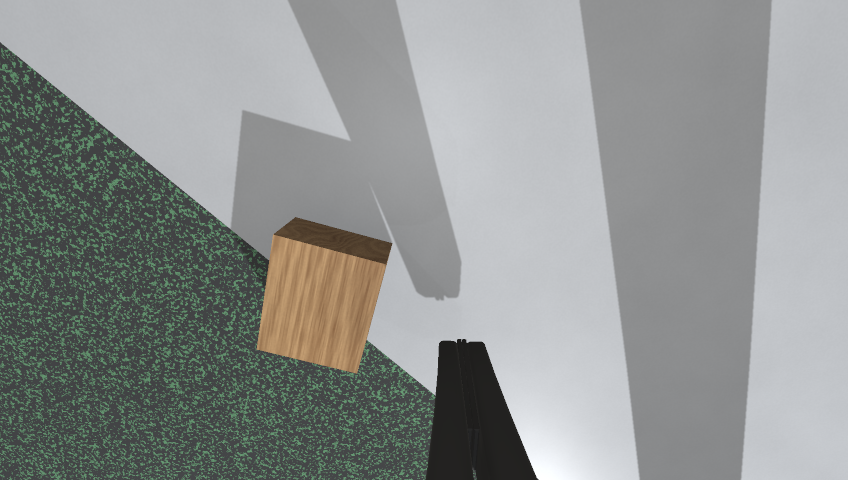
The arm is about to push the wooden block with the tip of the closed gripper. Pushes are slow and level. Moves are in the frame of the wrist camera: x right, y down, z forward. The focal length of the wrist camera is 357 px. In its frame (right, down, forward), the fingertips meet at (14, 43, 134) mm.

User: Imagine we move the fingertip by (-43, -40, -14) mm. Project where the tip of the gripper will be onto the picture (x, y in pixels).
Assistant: (338, 249)

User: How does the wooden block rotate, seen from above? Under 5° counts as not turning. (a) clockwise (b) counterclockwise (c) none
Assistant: b

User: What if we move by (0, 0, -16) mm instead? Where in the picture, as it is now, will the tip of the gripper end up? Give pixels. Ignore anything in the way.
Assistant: (465, 371)

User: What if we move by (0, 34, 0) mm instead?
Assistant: (460, 446)
